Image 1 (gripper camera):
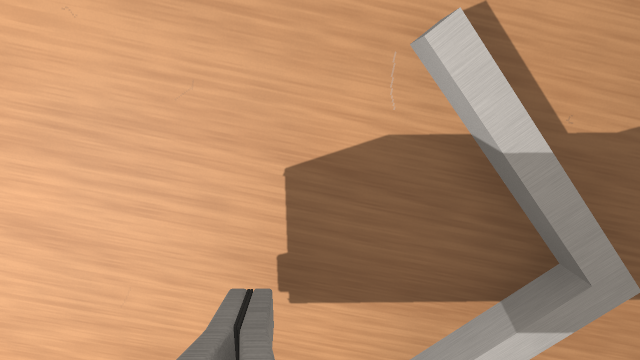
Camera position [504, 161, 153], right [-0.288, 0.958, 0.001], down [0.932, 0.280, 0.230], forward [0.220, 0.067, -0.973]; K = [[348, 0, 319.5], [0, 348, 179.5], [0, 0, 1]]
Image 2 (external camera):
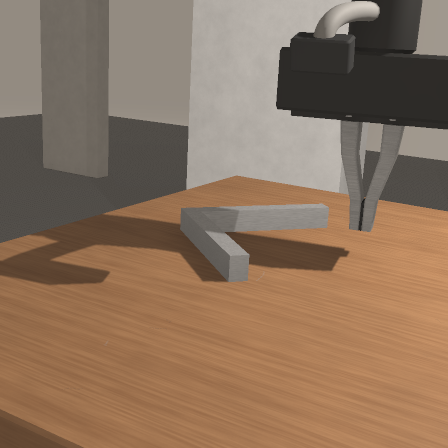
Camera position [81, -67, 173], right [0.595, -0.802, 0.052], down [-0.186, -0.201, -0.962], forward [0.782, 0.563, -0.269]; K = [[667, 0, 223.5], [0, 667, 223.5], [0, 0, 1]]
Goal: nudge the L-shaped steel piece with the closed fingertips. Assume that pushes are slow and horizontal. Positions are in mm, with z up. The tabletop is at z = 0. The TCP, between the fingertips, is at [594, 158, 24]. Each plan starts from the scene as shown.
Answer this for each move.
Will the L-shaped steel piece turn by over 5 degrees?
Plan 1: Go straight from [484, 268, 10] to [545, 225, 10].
Yes.
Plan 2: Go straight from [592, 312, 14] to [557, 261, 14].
No.
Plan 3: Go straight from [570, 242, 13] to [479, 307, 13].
No.
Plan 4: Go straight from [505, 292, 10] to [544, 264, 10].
No.
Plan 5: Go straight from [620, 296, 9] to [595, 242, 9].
Yes.
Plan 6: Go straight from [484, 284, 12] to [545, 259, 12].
No.
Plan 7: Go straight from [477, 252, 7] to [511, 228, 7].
Yes.
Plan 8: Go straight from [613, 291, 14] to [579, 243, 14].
Yes.
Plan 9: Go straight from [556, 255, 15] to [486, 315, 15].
No.
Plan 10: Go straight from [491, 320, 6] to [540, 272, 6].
No.
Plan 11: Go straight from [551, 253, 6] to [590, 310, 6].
No.
